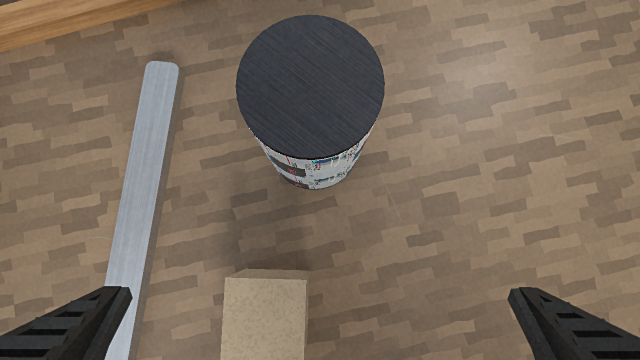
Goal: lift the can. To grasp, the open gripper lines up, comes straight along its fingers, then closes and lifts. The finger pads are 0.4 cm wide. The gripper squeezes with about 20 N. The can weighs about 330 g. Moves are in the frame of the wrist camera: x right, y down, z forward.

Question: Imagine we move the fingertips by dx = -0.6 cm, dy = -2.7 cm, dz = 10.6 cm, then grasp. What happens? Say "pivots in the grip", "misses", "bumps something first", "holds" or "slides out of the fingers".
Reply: misses
